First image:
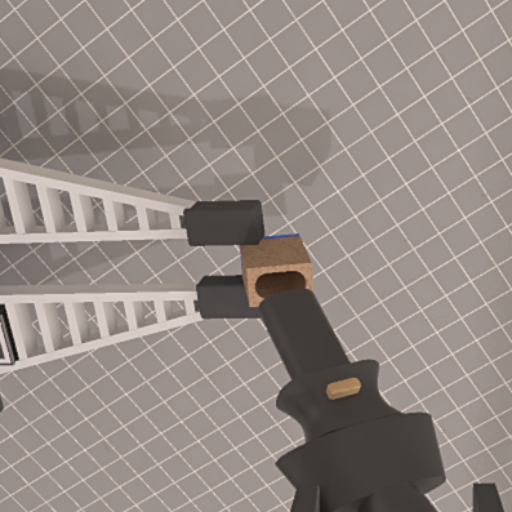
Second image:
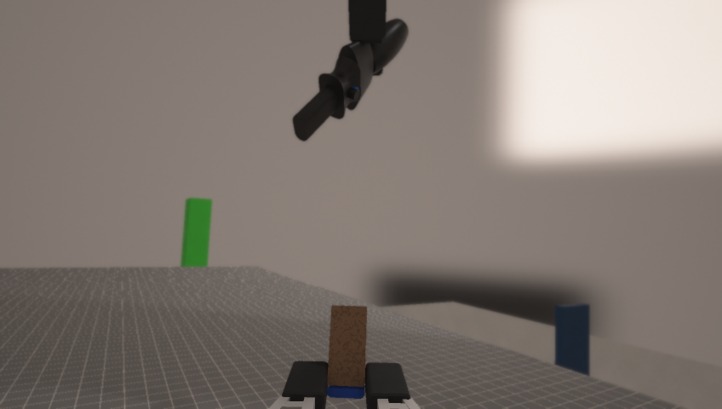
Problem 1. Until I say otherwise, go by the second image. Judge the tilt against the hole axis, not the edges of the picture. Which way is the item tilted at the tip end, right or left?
Left

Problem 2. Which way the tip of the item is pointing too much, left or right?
It points too much to the left.

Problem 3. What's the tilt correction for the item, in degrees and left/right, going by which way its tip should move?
31.2° right

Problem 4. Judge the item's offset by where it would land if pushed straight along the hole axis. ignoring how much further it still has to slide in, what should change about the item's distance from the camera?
make it farther

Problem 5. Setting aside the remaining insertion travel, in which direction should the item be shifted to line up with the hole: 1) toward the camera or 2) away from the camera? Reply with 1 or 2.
2

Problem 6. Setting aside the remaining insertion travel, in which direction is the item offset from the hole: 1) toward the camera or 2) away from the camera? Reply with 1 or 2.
1

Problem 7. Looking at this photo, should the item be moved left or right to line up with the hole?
It should be moved right.

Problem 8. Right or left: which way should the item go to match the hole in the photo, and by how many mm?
Right, 21.9 mm

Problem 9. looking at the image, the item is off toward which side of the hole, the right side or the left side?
the left side

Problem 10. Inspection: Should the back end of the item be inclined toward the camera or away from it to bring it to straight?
The back end should be inclined 12.2° toward the camera.
